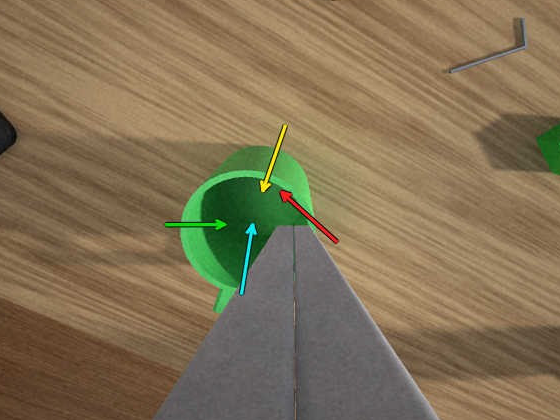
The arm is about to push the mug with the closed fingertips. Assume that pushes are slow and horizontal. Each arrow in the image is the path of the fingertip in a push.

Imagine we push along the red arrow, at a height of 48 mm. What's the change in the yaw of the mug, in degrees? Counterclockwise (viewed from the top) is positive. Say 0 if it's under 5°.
38
